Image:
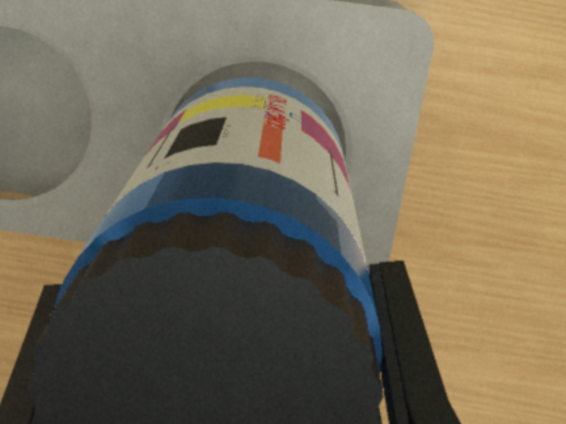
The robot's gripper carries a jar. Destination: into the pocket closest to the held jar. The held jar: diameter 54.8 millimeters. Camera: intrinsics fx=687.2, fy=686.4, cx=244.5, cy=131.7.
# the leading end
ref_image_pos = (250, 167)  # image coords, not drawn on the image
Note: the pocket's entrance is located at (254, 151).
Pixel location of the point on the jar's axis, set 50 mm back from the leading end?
(235, 240)
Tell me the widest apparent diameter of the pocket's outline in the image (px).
181 px
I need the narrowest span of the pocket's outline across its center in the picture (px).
171 px
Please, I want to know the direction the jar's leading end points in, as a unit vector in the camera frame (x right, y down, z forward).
[0.07, -0.28, 0.96]
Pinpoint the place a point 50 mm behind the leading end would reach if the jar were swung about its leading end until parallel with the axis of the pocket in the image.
(241, 239)
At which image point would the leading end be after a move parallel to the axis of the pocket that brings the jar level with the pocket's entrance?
(253, 139)
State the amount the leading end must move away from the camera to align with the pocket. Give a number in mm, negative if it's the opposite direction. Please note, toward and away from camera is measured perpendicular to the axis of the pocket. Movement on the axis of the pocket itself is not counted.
4
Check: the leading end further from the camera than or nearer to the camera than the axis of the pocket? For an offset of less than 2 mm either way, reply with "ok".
Nearer
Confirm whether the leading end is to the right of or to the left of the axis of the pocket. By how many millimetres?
Left, 1 mm
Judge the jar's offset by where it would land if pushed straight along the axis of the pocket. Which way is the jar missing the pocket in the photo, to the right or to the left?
It's missing it to the left.
